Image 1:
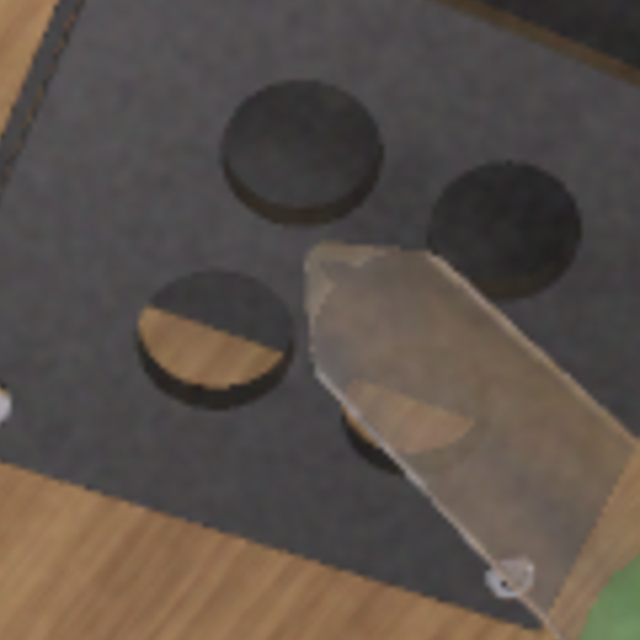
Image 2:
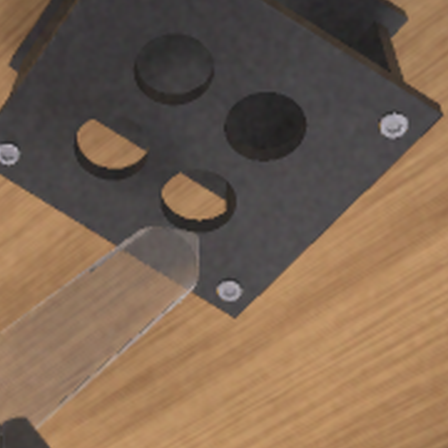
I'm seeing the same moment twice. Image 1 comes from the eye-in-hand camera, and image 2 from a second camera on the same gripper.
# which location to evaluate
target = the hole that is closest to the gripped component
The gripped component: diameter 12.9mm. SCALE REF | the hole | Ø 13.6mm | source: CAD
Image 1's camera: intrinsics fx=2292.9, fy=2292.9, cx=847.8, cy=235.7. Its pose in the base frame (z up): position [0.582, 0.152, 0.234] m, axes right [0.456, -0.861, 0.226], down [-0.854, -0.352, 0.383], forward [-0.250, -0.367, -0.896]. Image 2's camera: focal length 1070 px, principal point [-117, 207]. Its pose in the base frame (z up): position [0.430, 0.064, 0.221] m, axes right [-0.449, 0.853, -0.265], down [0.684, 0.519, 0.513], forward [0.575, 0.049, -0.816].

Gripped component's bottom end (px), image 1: [323, 260]
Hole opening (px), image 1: [302, 154]
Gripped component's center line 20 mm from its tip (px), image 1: [440, 378]
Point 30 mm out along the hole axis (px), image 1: [307, 296]
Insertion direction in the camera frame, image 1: [-0.23, -0.38, 0.90]
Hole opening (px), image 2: [197, 201]
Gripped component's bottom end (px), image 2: [190, 240]
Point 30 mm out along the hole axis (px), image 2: [193, 296]
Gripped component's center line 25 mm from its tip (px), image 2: [123, 294]
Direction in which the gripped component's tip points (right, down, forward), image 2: [0.62, -0.31, 0.72]
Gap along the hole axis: 17.5 mm
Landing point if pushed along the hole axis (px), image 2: [193, 188]
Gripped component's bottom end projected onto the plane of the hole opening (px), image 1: [319, 181]
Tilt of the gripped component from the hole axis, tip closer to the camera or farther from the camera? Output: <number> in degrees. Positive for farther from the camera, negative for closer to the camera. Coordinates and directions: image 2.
9.9
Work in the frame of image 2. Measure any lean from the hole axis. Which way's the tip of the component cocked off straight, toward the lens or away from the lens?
Away
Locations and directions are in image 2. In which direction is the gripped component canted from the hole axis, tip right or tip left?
Right
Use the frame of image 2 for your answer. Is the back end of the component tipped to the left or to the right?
left
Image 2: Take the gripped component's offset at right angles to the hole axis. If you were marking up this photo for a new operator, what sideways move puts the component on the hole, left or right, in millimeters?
Right, 0.9 mm
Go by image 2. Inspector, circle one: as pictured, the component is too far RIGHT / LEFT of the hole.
Left
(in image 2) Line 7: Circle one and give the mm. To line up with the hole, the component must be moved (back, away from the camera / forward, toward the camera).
Back, away from the camera, 2.7 mm
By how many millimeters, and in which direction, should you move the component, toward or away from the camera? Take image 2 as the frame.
2.7 mm away from the camera
